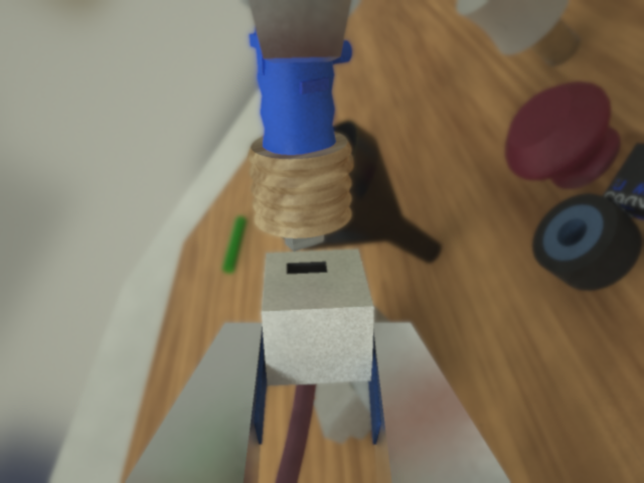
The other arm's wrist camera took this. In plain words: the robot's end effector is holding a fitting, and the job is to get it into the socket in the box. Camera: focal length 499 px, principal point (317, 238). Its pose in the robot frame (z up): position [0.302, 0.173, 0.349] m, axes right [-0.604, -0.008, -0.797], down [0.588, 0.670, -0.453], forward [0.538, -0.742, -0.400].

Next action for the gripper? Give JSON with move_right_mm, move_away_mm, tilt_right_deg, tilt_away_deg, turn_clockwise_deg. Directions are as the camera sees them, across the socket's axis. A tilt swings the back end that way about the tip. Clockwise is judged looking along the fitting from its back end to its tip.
{"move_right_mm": 0.2, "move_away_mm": -0.2, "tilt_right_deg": 1, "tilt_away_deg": 2, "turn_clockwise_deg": 30}

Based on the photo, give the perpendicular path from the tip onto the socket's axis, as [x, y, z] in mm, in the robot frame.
[-0.2, 0.2, -0.2]

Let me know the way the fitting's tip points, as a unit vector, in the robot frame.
[0.76, 0.22, -0.62]

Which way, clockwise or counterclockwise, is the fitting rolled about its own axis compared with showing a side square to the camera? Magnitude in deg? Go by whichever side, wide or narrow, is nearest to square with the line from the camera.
30 degrees counterclockwise

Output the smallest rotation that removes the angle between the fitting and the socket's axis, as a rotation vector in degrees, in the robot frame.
[1, -1, 1]
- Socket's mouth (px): (306, 267)
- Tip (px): (304, 243)
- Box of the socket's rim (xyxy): [286, 261, 327, 274]
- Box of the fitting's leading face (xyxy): [284, 235, 324, 252]
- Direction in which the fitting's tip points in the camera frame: [0.03, 0.87, 0.49]
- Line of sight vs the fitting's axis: 60 degrees
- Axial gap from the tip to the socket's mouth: 5.0 mm
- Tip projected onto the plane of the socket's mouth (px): (305, 267)
